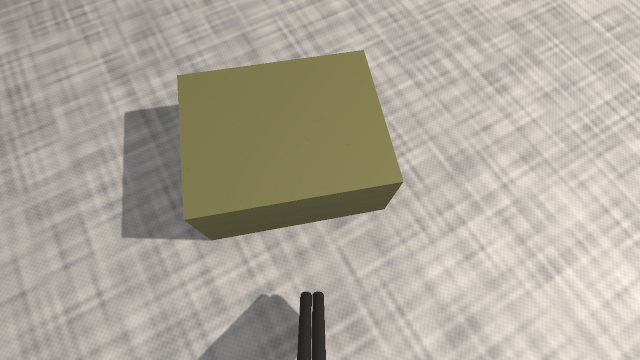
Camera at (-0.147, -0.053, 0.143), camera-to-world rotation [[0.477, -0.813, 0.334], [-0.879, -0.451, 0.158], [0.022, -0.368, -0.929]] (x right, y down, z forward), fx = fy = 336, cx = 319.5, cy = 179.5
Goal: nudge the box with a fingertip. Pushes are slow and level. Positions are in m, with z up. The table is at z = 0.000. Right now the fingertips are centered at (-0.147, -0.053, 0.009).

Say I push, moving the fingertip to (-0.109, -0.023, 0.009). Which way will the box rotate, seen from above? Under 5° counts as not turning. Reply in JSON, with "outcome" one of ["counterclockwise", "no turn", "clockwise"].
{"outcome": "no turn"}

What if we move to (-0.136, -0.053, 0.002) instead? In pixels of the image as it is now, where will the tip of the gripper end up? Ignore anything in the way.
(324, 288)
